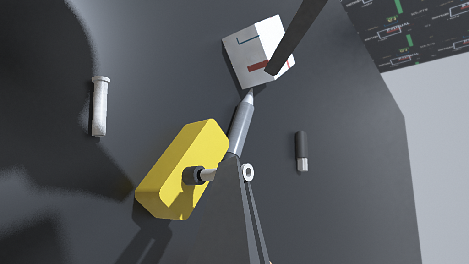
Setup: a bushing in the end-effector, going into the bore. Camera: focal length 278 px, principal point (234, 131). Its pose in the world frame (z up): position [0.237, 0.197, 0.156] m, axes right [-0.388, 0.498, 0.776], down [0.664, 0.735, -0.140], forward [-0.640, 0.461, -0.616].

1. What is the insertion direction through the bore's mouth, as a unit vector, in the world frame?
[0.00, 0.00, -1.00]
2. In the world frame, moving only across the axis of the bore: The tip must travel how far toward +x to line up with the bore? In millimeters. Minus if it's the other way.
1
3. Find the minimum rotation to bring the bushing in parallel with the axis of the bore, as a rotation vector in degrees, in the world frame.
[0, 0, 0]
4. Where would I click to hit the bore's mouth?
(201, 175)
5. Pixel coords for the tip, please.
(204, 175)
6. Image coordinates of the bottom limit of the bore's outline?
(201, 181)
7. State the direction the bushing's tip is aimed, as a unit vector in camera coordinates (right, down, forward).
[-0.78, 0.14, 0.62]
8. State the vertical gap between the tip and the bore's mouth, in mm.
2 mm
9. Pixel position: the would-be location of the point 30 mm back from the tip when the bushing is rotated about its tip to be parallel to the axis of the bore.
(244, 172)
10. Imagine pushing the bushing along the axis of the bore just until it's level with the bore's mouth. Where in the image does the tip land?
(202, 175)
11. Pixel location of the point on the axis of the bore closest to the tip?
(203, 175)
